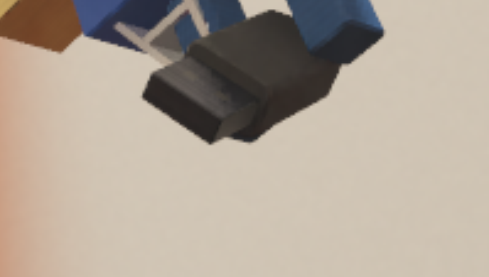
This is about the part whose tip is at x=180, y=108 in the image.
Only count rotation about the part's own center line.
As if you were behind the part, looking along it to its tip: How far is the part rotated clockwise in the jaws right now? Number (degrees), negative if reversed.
+23
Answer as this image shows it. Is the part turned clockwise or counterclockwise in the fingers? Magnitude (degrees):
counterclockwise, 23 deg
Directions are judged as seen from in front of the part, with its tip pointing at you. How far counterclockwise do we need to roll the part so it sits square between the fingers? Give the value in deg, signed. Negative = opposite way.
-23
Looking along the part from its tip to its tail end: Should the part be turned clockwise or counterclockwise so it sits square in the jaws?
clockwise
